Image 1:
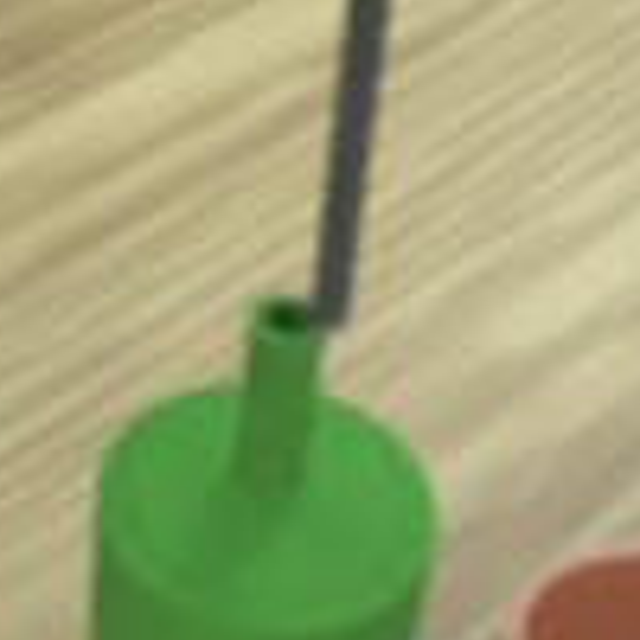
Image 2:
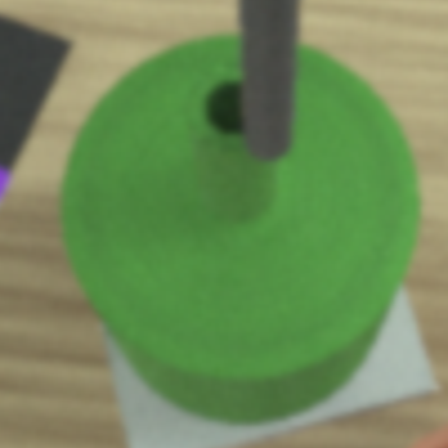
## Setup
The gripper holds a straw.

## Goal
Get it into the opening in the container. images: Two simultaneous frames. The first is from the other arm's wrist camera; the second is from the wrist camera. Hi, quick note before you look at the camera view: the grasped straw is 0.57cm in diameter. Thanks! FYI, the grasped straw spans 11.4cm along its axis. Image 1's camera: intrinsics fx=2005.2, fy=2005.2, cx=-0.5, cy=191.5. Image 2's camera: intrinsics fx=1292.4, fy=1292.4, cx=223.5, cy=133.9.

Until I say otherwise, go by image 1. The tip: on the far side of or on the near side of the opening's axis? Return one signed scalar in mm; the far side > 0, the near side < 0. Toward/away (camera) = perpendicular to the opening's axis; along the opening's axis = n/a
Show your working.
Image 1: tip at (328, 316), opening at (288, 318)
Image 2: tip at (268, 138), opening at (233, 107)
Let g be the gap along the axis, d the offset away from image 1's camera, and s the offset to the right in image 1
s ≈ 5.5 mm
In image 1 it looks 1.0 mm out along the axis: 0.74 g + 0.67 d - 0.01 s = 1.0
In image 2 it looks 3.8 mm across the axis (right is positive): 0.88 d + 0.47 s = 3.8
Solving: g = 0.2 mm, d = 1.4 mm
Final answer: 1.4
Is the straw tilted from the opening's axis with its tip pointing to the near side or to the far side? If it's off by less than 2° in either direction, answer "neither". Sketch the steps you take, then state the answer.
If it were straight, the straw would be seen about 48° from end-on
It's seen about 49° from end-on
Its tail end leans 49 - 48 = 1° to the far side, so its tip points to the near side
Final answer: neither
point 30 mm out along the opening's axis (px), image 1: (309, 148)
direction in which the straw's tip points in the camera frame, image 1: [0.01, 0.78, 0.62]
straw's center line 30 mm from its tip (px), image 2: (269, 28)
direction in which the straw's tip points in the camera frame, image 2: [0.03, 0.34, 0.94]
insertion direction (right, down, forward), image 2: [0.03, 0.33, 0.94]
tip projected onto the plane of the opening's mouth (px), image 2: (268, 139)
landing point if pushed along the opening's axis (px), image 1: (328, 317)
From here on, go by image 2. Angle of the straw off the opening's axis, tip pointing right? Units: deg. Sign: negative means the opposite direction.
0
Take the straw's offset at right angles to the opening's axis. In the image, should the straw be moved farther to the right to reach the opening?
No
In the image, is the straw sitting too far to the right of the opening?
Yes
